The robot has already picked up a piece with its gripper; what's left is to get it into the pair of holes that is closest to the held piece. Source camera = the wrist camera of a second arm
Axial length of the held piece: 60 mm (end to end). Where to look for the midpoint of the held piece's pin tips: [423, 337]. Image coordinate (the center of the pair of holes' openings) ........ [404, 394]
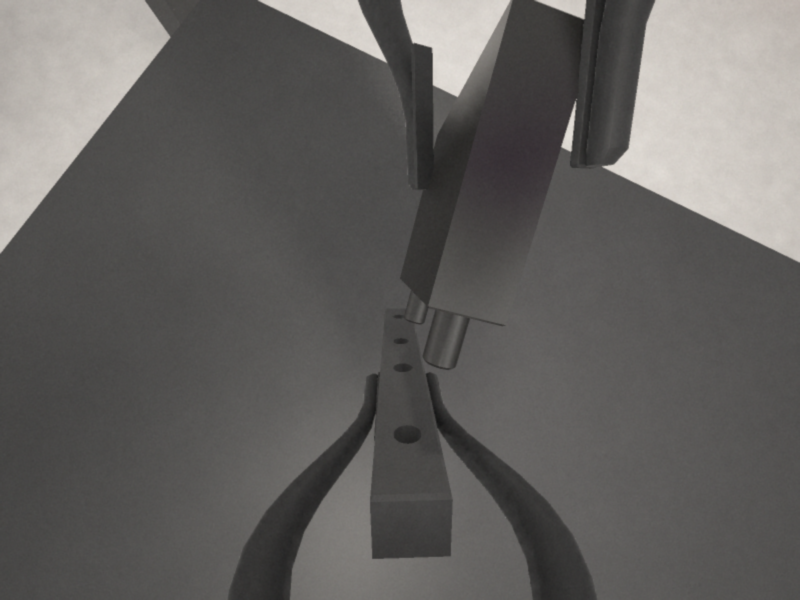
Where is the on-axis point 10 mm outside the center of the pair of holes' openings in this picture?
[404, 366]
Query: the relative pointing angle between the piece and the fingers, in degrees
19°
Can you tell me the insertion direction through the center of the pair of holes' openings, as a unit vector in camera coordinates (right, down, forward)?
[0.01, 0.97, 0.25]
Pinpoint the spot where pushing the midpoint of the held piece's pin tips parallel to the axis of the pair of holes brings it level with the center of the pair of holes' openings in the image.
[422, 422]
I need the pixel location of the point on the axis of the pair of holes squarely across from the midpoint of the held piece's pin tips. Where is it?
[403, 320]
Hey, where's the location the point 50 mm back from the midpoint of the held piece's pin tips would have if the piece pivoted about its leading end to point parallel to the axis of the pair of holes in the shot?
[424, 124]
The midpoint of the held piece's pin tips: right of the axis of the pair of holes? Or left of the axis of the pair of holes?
right
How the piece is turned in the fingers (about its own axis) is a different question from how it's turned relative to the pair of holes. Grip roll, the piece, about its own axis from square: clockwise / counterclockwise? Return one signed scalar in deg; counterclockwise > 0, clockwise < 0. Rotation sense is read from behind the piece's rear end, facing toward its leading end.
-27
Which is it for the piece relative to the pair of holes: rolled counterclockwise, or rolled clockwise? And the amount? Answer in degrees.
counterclockwise, 3°
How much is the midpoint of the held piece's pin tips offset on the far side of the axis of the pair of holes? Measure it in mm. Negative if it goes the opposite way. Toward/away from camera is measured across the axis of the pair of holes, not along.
-14.3
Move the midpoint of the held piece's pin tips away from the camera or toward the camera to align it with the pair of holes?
away
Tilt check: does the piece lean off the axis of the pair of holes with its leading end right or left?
left
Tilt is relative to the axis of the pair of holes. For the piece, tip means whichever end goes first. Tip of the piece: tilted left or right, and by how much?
Left by 15°
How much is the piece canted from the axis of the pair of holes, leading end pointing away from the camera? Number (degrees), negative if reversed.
-7
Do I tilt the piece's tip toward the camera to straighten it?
No.
